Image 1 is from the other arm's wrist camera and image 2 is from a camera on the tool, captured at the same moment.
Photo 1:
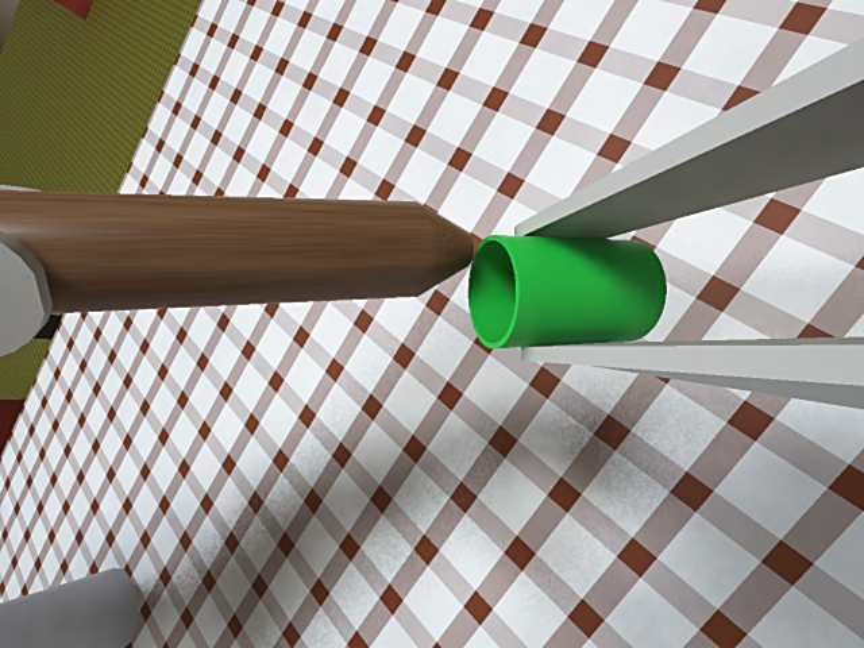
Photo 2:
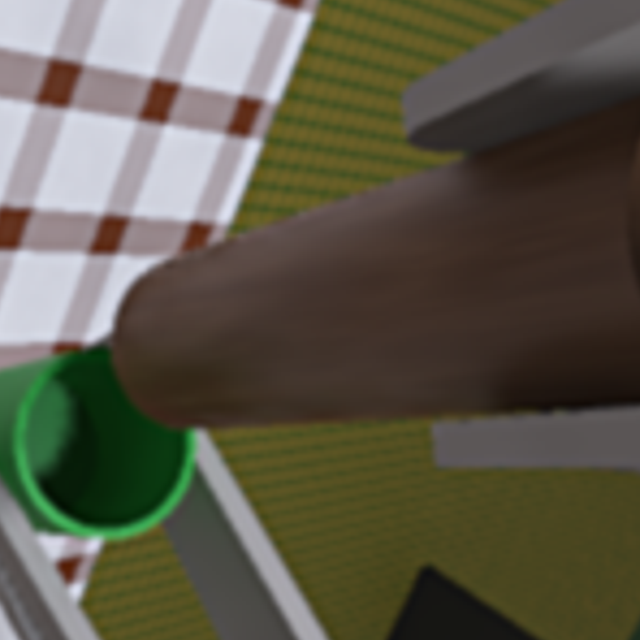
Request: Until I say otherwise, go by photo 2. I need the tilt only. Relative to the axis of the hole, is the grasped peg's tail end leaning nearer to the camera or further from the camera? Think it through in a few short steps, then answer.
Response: If it were straight, the grasped peg would be seen about 24° from end-on
It's seen about 22° from end-on
Its tail end leans 24 - 22 = 2° nearer to the camera, so its tip points further from the camera
Answer: nearer
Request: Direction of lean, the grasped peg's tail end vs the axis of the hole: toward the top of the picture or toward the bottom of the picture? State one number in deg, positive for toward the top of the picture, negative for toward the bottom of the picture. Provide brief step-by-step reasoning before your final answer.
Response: Tip at [154, 350]
50 mm back along its center line: [337, 314]
If it were straight, that would be at [349, 306]
The difference has a component of 6.3 px toward the bottom of the picture
At about 9.88 px/mm, that's 6.3 / 9.88 = 0.6 mm
Its tail end leans asin(0.6 / 50) = 1° that way, so its tip points toward the top of the picture
Answer: -1
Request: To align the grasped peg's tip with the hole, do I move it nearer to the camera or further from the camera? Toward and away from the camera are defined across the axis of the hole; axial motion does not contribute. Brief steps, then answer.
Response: Photo 2: tip at [154, 350], hole at [108, 441]
Photo 1: tip at [466, 249], hole at [490, 292]
Let g be the gap along the axis, d the offset away from photo 2's camera, and s the offset downward in photo 2
s ≈ -10.9 mm
In photo 2 it looks 7.1 mm out along the axis: 0.37 g + 0.93 d + 0.07 s = 7.1
In photo 1 it looks 5.8 mm out along the axis: 0.9 g - 0.12 d - 0.42 s = 5.8
Solving: g = 2.4 mm, d = 7.5 mm
Answer: nearer
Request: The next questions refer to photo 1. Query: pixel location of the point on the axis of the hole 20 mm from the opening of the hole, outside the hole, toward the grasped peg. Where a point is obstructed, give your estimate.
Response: [405, 292]
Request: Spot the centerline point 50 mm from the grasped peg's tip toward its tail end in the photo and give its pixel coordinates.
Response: [242, 251]
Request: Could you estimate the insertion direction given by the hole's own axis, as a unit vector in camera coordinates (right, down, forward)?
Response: [0.95, -0.03, 0.32]
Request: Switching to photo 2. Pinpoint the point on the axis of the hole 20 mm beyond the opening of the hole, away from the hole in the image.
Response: [169, 436]
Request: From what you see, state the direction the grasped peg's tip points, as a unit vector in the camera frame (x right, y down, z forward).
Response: [-0.39, 0.07, 0.92]
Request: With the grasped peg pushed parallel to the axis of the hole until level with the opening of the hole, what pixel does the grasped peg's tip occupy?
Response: [147, 352]
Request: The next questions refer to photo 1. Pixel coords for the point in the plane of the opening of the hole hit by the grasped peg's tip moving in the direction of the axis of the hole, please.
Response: [475, 249]
